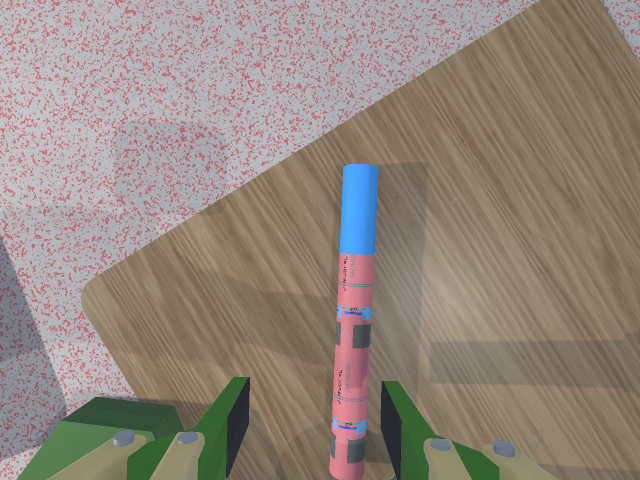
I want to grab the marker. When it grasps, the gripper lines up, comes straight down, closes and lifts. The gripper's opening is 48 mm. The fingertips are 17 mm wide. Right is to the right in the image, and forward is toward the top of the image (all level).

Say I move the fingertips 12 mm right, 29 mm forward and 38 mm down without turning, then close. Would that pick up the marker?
Yes

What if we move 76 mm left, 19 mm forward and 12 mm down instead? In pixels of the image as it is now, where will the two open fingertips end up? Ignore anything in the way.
(64, 340) and (184, 343)

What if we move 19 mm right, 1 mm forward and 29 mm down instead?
(305, 370) and (413, 373)

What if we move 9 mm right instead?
(273, 400) and (404, 404)
